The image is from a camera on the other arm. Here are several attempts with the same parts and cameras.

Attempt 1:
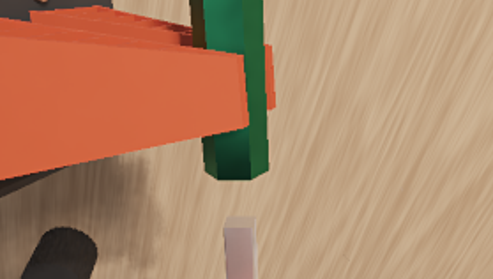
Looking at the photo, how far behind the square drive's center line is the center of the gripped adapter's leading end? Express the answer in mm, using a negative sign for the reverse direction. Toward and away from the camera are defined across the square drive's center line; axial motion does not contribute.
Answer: 1
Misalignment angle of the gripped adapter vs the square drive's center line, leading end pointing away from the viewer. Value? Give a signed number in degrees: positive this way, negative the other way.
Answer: 0
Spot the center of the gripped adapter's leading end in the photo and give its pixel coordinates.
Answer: [236, 172]
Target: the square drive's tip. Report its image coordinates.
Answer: [240, 221]
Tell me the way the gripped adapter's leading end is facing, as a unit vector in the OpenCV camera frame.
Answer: [0.02, 0.91, 0.42]

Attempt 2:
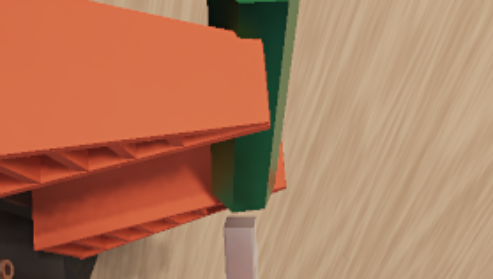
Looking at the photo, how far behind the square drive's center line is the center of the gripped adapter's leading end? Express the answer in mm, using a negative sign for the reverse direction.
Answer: 1
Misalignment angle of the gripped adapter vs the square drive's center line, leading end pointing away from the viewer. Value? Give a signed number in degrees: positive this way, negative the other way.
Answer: 33
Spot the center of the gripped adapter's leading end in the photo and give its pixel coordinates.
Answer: [243, 189]
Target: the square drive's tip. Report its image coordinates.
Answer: [240, 221]
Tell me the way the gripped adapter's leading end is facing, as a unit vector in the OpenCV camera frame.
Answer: [-0.11, 0.53, 0.84]

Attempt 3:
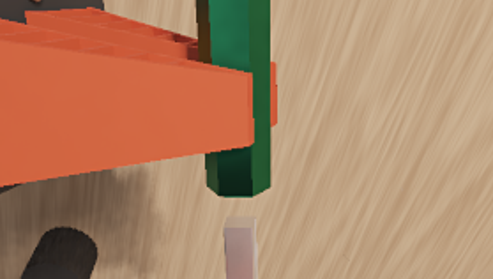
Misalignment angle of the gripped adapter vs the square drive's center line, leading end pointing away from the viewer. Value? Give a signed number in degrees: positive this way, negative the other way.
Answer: 0
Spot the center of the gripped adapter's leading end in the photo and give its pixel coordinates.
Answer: [238, 188]
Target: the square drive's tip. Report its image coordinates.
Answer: [240, 221]
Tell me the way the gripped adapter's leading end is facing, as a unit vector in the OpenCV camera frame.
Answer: [-0.01, 0.90, 0.43]

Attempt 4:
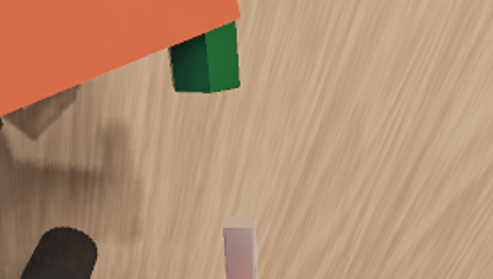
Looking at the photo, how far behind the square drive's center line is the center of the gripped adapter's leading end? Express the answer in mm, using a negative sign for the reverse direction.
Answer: -4
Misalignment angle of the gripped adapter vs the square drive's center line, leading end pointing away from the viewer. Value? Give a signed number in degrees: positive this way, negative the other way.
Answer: 0
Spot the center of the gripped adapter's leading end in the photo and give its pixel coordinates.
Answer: [205, 87]
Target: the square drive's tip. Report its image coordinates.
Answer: [240, 221]
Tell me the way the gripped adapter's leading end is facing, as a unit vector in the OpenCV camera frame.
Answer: [0.03, 0.91, 0.42]

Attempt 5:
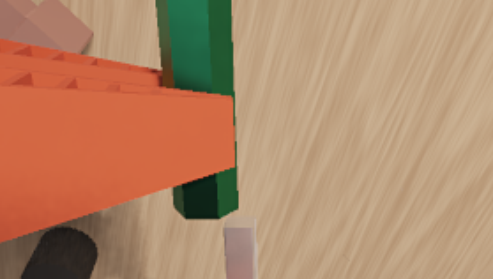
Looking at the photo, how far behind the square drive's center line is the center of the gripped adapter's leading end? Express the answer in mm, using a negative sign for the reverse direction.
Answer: -1
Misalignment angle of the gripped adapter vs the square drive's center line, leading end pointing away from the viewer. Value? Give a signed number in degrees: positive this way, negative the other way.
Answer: 0
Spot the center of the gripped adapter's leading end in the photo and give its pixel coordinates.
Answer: [206, 209]
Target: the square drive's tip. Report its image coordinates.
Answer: [240, 221]
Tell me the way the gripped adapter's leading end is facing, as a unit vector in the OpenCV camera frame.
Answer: [-0.01, 0.91, 0.43]
